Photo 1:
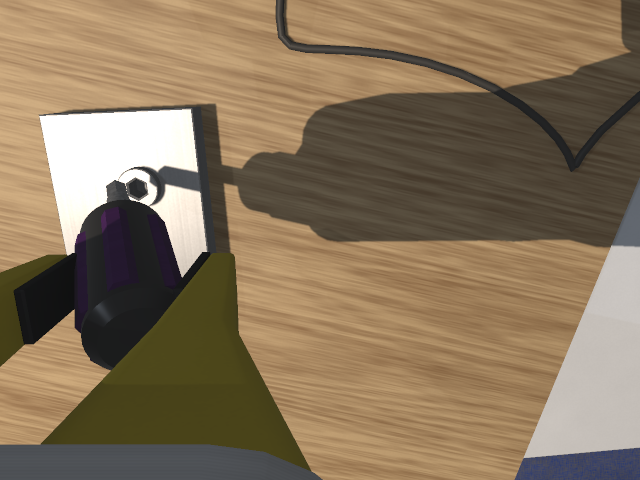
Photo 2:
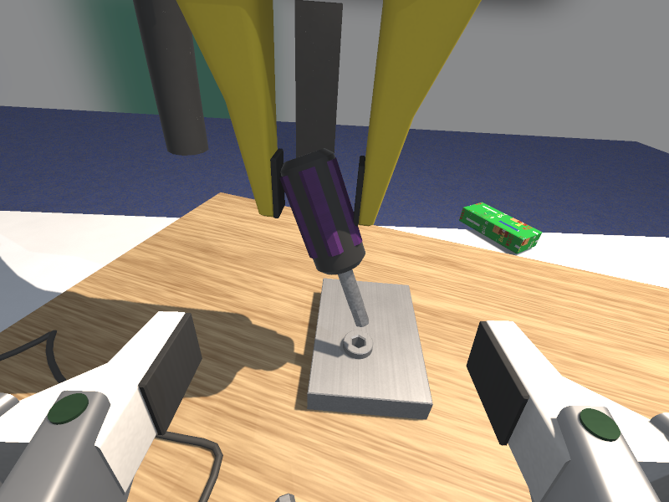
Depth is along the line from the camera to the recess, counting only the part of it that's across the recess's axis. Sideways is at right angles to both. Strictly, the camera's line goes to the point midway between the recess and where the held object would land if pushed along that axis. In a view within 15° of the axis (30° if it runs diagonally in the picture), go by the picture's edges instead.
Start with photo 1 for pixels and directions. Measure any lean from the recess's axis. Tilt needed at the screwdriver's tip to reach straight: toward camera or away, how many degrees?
Toward, 15.8°

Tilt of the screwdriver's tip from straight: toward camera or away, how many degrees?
Away, 15.8°

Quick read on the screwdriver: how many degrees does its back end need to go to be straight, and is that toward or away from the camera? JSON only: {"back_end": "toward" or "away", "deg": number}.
{"back_end": "away", "deg": 15.8}

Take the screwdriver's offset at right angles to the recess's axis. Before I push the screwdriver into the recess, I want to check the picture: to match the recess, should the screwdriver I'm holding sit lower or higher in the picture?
lower

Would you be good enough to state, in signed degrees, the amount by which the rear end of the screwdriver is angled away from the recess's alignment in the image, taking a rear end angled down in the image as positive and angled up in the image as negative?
+22.2°
